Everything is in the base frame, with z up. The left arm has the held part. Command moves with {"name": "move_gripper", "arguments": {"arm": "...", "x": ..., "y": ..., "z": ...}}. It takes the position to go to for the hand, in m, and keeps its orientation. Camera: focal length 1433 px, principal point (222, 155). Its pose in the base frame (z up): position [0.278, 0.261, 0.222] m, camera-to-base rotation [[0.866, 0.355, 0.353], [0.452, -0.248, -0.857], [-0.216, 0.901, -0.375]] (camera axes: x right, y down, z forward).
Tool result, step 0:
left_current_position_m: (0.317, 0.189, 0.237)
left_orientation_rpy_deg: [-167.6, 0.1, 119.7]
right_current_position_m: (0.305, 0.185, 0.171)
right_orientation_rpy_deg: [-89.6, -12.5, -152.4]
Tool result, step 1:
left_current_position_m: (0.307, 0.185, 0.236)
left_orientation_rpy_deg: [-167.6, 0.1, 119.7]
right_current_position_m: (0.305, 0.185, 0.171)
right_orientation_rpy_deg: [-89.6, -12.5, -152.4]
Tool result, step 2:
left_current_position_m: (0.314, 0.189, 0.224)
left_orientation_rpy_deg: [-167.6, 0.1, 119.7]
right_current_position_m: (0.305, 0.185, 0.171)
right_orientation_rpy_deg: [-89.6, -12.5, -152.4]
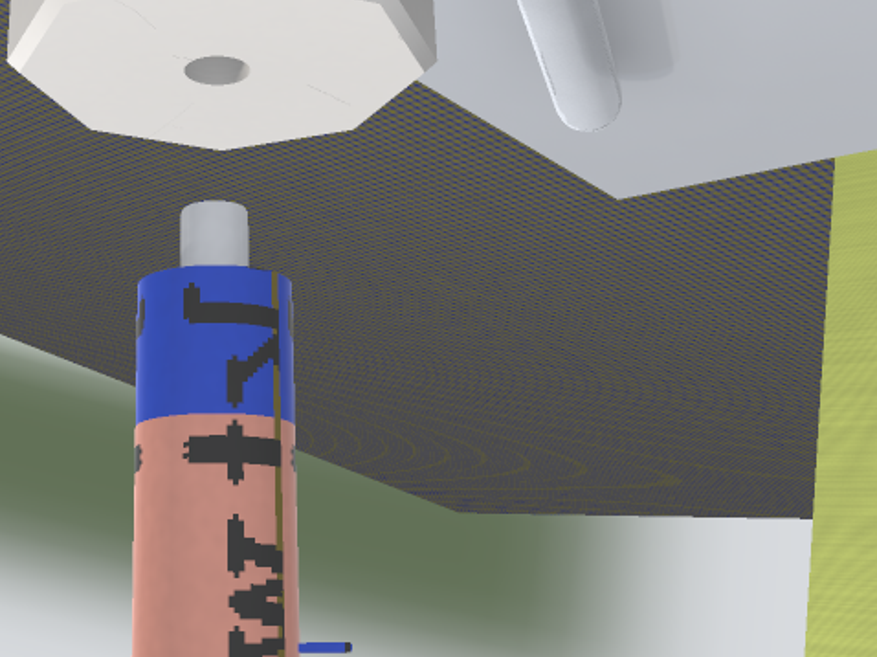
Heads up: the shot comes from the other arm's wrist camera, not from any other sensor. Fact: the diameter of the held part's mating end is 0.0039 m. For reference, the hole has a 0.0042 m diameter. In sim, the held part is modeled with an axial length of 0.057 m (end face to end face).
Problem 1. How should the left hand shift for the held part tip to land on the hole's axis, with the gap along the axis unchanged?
{"name": "move_gripper", "arguments": {"arm": "left", "x": 0.315, "y": 0.187, "z": 0.224}}

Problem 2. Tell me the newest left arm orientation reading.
[-167.6, 0.1, 119.7]
